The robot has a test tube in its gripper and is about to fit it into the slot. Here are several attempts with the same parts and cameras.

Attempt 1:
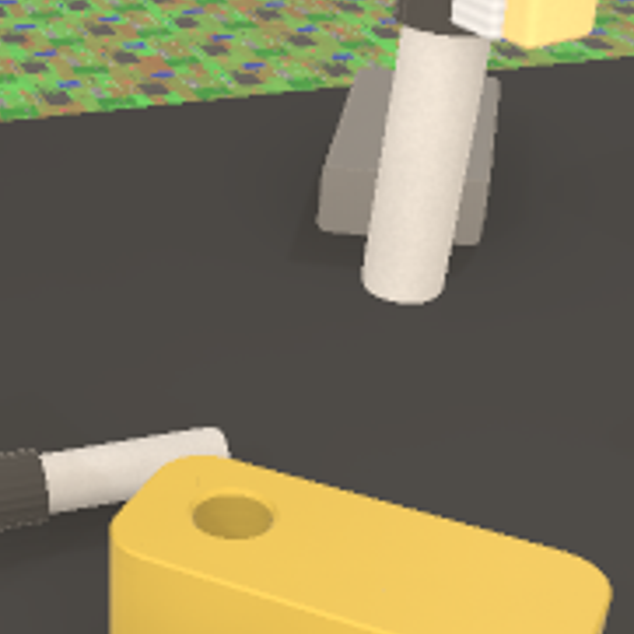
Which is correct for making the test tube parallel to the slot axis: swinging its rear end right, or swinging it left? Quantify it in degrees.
left, 3 degrees

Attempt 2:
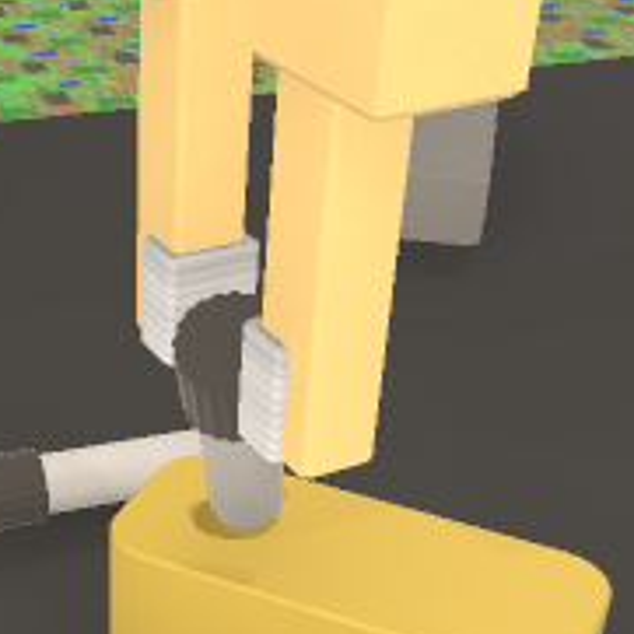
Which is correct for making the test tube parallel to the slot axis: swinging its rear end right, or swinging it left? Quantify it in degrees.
right, 4 degrees
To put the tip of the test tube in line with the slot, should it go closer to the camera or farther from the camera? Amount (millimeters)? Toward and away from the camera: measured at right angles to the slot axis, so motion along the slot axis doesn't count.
farther, 6.2 mm

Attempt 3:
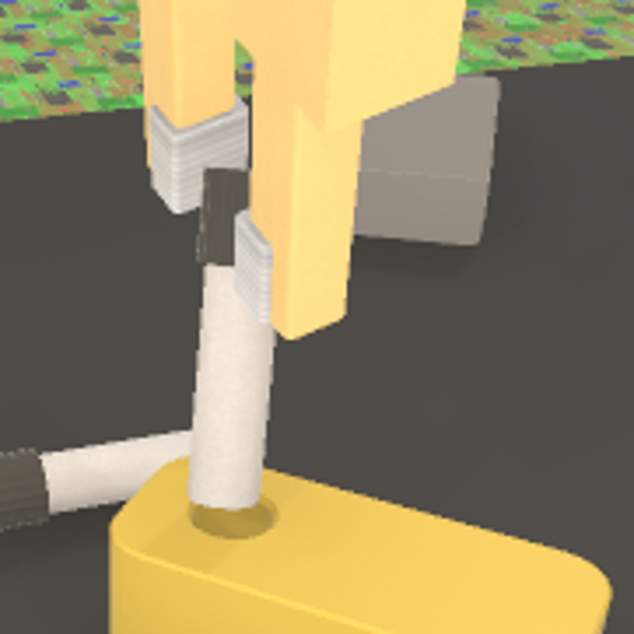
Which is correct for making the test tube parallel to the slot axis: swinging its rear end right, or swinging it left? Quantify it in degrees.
left, 2 degrees
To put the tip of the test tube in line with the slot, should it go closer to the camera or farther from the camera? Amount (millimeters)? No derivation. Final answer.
farther, 1.2 mm

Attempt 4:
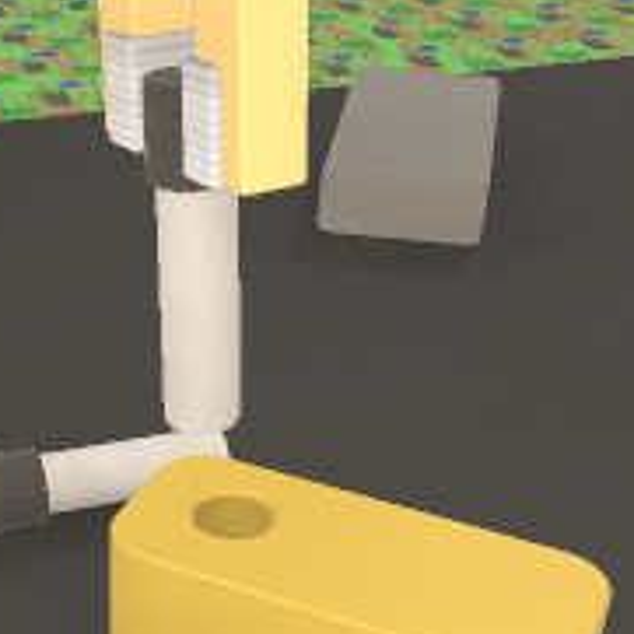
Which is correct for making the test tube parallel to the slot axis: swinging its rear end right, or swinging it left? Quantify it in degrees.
right, 4 degrees
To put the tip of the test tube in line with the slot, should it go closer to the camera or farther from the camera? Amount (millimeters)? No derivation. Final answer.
farther, 2.9 mm

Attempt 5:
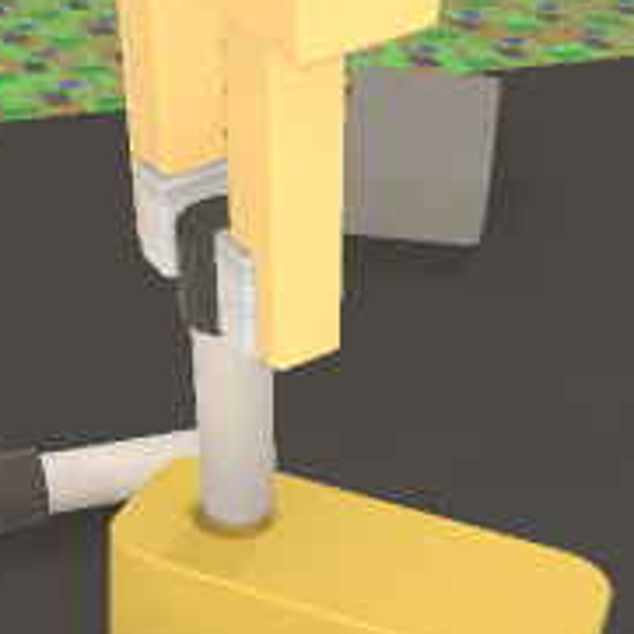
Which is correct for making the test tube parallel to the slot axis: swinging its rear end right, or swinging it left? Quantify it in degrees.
right, 4 degrees
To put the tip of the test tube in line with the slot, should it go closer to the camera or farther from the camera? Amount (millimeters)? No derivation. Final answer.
farther, 1.3 mm

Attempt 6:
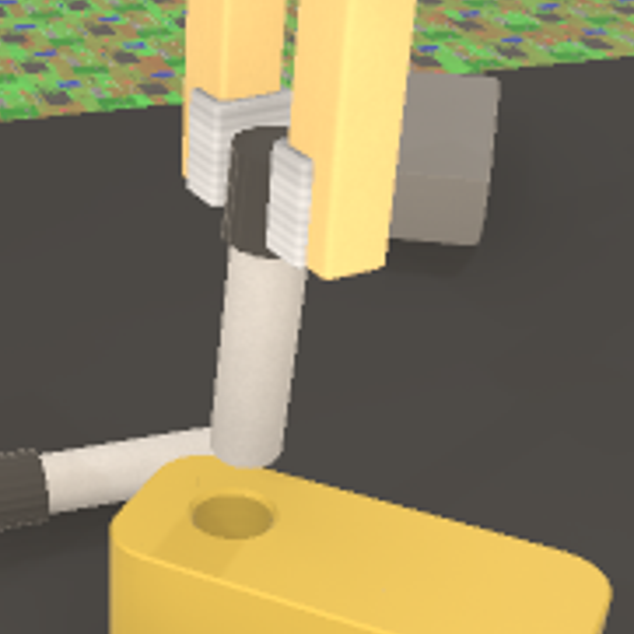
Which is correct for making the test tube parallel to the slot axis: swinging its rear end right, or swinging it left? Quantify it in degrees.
left, 3 degrees
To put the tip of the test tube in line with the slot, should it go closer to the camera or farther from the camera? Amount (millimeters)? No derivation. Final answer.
closer, 5.7 mm

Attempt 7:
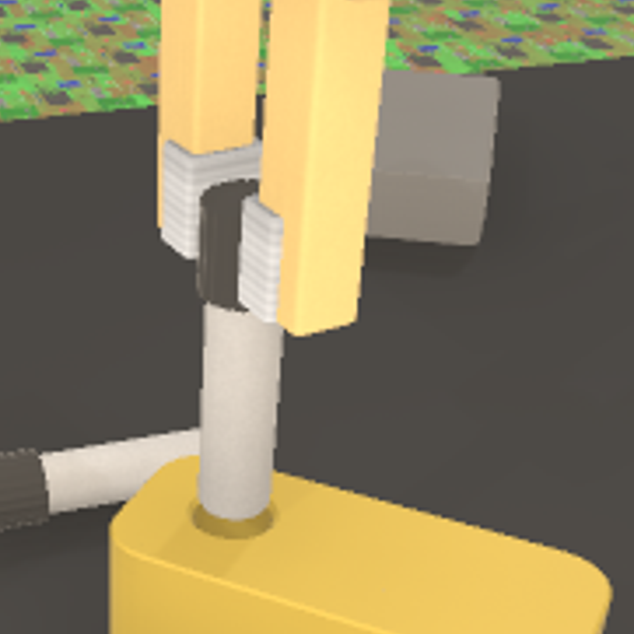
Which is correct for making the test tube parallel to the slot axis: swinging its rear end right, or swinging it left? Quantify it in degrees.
0 degrees
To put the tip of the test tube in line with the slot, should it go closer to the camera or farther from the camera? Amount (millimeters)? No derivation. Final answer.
0.0 mm

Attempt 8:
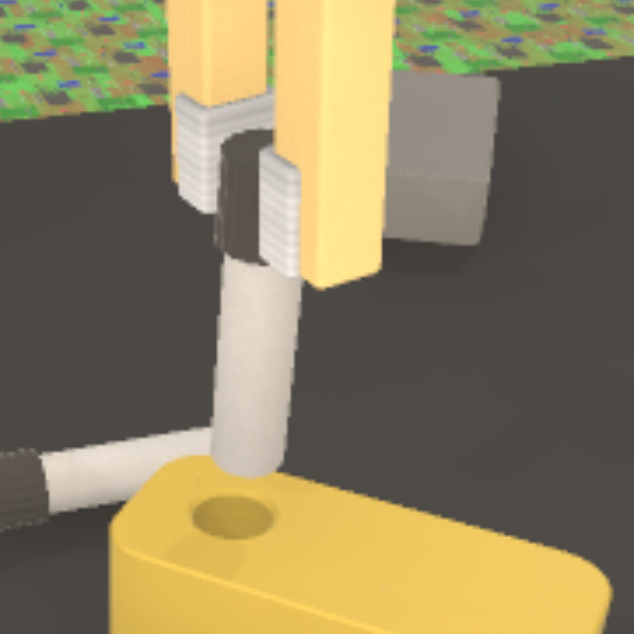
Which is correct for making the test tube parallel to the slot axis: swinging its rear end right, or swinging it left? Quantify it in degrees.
left, 1 degree
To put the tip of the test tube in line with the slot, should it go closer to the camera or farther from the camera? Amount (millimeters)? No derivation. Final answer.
closer, 1.1 mm
